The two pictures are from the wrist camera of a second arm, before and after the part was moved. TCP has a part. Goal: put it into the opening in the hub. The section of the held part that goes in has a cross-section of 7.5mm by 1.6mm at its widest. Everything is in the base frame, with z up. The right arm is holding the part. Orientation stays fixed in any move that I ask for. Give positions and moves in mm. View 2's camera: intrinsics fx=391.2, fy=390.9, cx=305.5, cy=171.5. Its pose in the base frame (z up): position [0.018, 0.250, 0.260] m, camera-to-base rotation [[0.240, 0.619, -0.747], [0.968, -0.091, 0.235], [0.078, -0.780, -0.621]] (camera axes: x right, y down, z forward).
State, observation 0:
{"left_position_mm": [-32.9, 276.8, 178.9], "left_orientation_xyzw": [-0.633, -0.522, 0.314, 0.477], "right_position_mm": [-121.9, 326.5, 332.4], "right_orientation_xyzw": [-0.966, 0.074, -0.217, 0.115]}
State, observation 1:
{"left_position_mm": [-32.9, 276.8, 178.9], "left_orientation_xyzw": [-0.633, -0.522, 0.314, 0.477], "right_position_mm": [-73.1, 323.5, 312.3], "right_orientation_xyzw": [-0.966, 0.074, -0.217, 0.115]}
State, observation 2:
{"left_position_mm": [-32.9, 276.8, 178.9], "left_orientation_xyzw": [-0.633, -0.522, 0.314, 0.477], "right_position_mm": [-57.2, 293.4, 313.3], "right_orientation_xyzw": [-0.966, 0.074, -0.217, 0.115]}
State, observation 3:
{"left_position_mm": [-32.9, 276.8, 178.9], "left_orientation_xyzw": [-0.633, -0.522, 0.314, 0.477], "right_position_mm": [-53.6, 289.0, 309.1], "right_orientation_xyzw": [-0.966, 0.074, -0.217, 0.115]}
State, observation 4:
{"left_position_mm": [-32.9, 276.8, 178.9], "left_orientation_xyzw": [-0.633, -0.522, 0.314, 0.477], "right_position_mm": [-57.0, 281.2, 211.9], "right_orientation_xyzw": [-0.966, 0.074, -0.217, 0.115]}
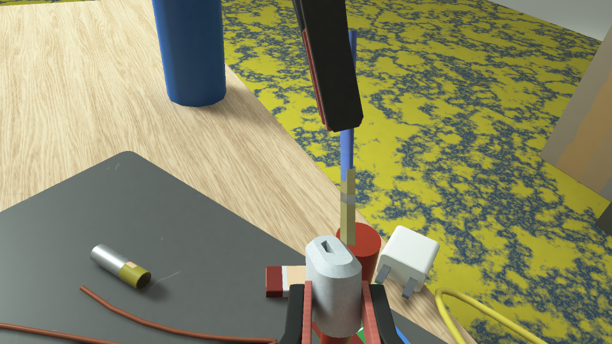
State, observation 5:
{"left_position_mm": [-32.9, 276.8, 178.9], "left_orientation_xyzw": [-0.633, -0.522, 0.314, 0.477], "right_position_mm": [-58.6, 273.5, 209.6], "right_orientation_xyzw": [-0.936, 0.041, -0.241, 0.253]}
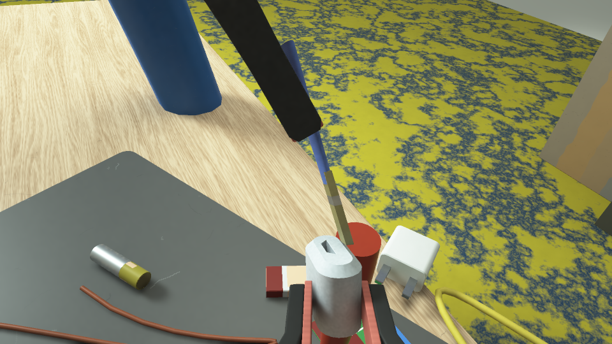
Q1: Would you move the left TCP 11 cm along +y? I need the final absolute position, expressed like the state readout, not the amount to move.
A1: [-32.9, 386.8, 178.9]

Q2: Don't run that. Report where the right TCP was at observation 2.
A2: [-57.2, 293.4, 313.3]
